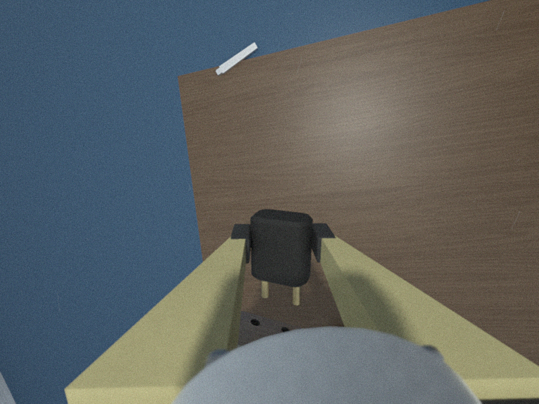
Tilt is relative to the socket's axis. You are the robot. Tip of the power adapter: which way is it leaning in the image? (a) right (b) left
a

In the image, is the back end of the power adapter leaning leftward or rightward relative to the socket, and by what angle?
Leftward, 18°

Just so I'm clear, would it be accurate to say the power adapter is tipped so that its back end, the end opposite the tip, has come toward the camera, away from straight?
Yes

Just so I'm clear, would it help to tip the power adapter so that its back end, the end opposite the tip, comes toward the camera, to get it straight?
No

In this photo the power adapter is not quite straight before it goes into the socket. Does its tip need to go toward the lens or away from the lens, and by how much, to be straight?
Toward the lens, 6°

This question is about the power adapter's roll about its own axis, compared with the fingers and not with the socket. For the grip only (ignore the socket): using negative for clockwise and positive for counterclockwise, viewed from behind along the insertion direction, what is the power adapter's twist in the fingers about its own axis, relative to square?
-22°

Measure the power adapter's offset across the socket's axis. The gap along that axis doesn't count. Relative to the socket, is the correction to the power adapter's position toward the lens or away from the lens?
Toward the lens

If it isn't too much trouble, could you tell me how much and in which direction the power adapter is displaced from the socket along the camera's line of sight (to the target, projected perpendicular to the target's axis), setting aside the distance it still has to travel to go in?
2.5 mm away from the camera

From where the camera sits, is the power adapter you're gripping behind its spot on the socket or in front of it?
Behind

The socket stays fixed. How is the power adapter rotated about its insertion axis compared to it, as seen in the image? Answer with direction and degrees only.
clockwise 22 degrees

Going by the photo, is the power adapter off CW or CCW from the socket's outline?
It's off 22° CW.
